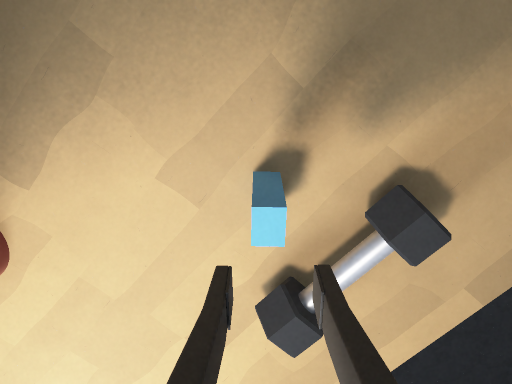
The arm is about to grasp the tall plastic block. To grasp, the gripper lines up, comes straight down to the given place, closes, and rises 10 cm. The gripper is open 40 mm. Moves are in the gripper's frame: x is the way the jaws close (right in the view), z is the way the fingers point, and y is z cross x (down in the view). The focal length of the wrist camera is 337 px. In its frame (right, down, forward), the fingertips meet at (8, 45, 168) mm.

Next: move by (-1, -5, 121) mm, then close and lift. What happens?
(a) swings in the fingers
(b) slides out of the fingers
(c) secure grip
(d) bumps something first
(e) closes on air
c

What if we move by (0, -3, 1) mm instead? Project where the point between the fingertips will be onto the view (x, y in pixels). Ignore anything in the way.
(272, 275)

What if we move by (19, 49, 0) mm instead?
(306, 356)

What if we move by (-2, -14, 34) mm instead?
(267, 226)

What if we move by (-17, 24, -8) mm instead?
(239, 332)
